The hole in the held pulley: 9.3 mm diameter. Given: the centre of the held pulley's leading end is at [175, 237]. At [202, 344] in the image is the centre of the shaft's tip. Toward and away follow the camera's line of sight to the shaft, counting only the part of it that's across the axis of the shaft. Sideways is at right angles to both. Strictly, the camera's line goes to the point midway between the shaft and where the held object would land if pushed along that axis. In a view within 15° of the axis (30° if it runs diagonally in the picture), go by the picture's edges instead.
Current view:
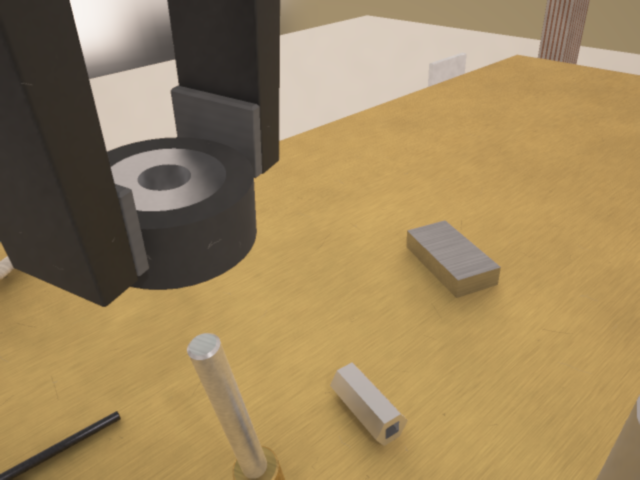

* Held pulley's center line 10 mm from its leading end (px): [167, 193]
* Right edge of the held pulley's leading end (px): [252, 218]
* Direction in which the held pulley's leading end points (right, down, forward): [-0.03, 0.80, 0.60]
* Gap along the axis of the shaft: 26.8 mm
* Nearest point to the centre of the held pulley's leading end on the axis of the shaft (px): [164, 254]
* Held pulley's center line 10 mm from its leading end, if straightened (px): [158, 195]
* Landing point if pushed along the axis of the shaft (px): [210, 326]
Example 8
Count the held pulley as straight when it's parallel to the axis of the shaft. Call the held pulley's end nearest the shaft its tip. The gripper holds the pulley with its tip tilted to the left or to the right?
The tip is tilted to the left.
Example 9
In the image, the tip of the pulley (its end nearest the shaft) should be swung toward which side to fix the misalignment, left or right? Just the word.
right
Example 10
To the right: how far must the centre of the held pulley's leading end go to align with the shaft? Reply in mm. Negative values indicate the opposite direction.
-2.9
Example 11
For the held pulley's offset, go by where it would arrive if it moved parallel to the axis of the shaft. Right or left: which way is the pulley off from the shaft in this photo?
It's off to the right.
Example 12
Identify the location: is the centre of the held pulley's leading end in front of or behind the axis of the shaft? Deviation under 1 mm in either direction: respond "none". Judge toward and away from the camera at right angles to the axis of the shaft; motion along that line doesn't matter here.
Behind
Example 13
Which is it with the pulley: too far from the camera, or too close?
Too far from the camera, 4.0 mm.
